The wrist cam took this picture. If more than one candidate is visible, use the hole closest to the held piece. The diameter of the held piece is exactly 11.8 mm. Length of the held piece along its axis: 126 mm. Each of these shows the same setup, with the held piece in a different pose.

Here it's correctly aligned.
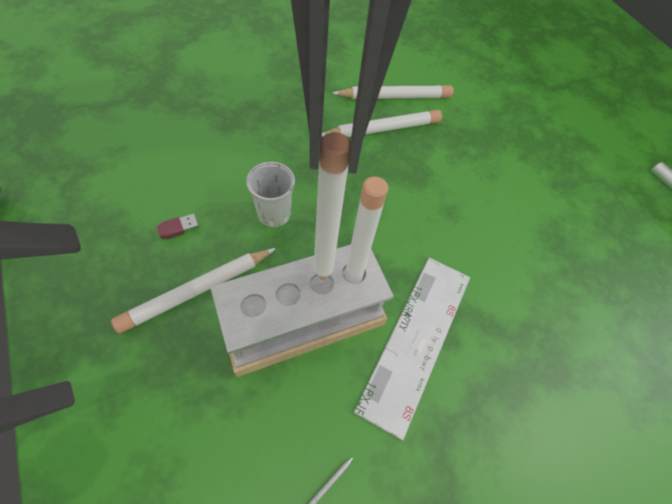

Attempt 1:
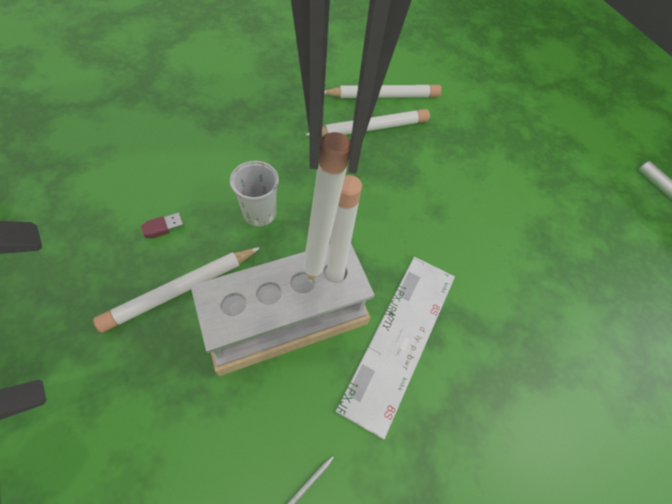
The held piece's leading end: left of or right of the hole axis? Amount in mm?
4.9 mm right
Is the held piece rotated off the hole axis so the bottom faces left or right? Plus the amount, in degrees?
3.6° left
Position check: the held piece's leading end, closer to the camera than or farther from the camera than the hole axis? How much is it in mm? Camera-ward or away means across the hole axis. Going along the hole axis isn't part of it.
0.6 mm closer
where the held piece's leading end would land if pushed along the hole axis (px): (310, 282)
